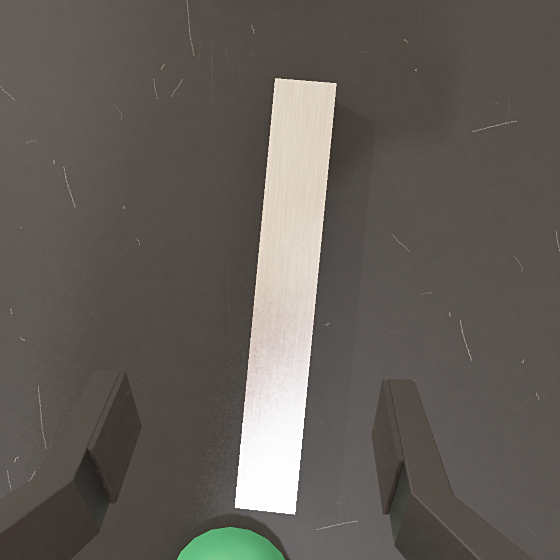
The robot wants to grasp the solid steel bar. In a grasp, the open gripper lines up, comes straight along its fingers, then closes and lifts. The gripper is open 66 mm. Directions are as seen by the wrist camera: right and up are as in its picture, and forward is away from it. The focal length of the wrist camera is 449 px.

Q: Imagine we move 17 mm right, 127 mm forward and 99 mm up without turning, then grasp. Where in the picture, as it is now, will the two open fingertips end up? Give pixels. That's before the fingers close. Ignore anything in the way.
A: [239, 161] and [358, 163]

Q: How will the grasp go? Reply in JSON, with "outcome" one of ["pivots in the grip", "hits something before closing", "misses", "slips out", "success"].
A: {"outcome": "pivots in the grip"}

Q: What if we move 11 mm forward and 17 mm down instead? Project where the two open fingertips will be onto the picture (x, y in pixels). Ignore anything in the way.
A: [147, 447] and [368, 455]

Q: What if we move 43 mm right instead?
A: [291, 400] and [535, 408]

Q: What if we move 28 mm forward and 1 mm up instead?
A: [161, 376] and [358, 382]

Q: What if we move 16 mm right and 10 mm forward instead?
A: [198, 390] and [421, 398]

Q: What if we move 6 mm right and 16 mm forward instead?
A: [171, 386] and [386, 393]

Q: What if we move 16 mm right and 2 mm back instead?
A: [191, 402] and [438, 410]

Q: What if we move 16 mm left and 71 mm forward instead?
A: [149, 356] and [302, 360]
